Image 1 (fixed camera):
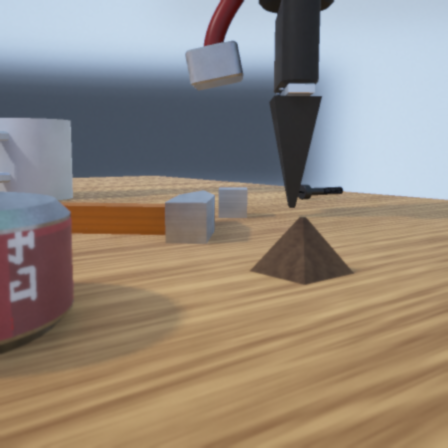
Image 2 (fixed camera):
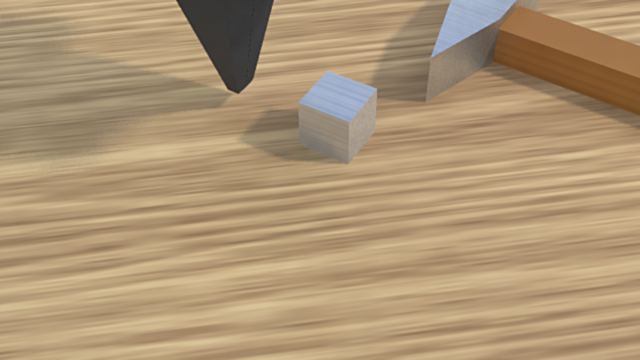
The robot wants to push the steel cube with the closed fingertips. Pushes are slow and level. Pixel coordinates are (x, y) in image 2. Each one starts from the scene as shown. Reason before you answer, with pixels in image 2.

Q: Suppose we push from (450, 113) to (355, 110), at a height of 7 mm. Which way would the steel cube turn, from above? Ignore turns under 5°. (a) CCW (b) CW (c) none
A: Center of mass: (337, 117)
Looking along the push, its line passes 8 mm right of the center of mass.
Pushing on the right turns it counterclockwise.
Answer: a

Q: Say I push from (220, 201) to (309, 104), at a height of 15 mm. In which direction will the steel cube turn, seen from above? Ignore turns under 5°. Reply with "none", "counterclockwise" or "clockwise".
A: Center of mass: (337, 117)
Looking along the push, its line passes 10 mm left of the center of mass.
Pushing on the left turns it clockwise.
Answer: clockwise
